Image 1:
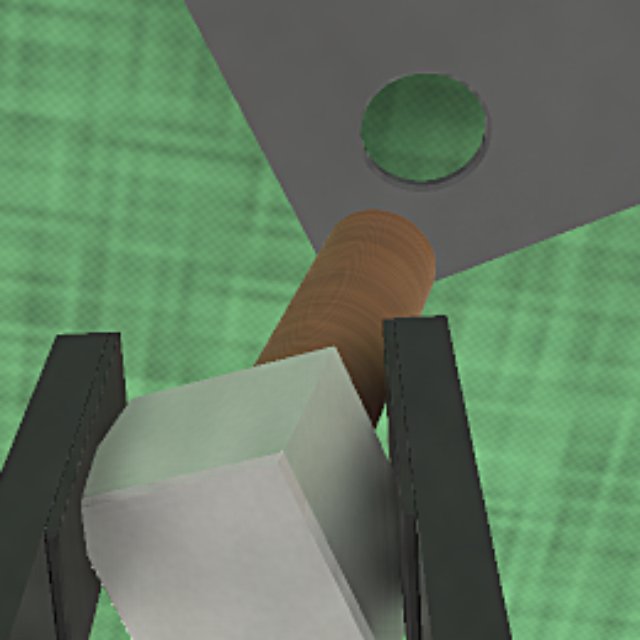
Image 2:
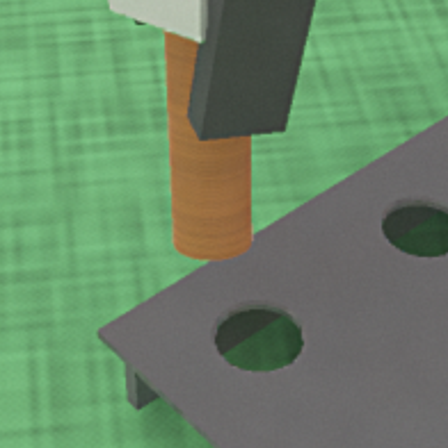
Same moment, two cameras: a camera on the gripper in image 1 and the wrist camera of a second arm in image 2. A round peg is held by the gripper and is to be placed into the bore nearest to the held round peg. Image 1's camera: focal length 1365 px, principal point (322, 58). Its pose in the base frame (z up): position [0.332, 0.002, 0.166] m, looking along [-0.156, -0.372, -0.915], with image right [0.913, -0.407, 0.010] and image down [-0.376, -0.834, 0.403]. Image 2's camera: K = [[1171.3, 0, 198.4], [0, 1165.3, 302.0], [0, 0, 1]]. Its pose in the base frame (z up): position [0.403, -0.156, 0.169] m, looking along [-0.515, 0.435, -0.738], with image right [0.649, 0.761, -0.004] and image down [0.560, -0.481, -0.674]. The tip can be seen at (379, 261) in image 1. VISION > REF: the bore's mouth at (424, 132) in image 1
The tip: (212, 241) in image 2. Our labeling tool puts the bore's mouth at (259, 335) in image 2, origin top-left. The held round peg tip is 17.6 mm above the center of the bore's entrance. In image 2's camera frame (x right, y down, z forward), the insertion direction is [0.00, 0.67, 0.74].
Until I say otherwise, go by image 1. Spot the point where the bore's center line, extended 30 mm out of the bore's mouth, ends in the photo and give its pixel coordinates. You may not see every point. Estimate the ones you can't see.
(448, 275)
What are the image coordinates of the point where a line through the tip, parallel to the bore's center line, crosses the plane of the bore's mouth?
(372, 180)
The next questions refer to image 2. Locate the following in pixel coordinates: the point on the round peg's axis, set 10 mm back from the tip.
(211, 182)
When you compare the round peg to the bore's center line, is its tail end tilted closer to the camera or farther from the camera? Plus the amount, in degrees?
16° farther
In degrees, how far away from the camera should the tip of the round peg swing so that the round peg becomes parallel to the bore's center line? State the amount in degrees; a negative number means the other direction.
16
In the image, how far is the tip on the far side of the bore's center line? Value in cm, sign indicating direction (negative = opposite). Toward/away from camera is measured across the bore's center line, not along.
0.4
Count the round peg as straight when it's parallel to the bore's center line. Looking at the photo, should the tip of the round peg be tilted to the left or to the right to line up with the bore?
To the left.
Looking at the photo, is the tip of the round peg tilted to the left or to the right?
To the right.
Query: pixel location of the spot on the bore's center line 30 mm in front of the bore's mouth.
(266, 198)
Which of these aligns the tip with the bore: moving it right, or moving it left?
Right
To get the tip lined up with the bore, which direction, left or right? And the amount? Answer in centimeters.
0.8 cm right
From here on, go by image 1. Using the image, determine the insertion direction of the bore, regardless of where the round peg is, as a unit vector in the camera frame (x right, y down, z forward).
[-0.01, -0.40, 0.92]
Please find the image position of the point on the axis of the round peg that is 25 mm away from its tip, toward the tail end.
(316, 393)
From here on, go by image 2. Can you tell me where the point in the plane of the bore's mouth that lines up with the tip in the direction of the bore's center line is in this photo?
(212, 317)
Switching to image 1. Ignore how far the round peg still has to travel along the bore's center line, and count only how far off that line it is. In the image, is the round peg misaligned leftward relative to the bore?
Yes
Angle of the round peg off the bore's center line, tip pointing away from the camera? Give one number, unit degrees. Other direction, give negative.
6
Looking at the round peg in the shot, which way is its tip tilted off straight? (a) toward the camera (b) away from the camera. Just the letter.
b
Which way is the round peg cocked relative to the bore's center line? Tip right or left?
Right
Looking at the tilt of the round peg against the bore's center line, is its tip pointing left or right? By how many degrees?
15° right
